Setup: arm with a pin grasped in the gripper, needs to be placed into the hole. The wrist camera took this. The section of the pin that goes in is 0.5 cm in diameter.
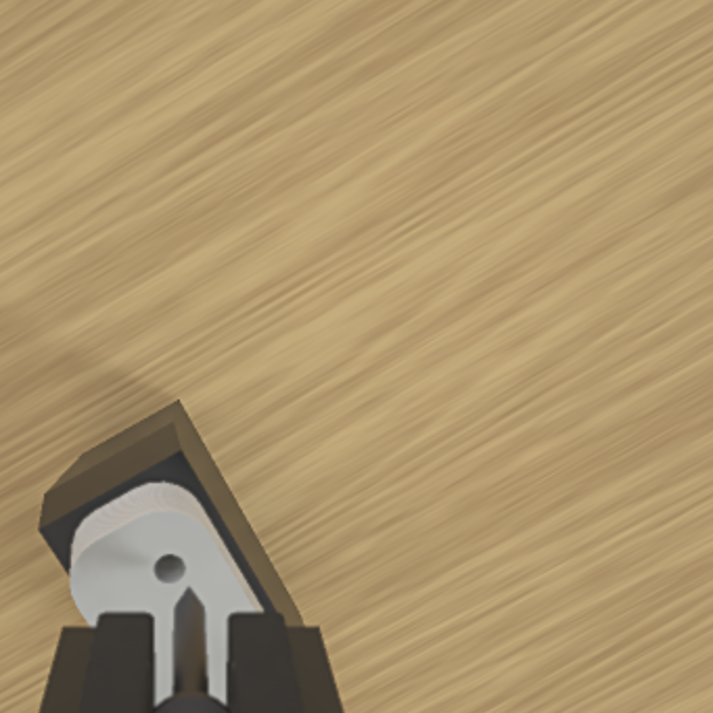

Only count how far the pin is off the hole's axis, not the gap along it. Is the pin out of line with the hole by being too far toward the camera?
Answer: No

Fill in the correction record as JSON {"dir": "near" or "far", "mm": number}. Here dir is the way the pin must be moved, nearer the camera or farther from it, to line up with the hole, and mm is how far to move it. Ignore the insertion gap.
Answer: {"dir": "near", "mm": 1.1}

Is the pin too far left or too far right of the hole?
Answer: right

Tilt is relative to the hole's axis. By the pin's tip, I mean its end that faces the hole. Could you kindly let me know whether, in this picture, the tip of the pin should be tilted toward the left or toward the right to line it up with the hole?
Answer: The tip should be tilted toward the left.
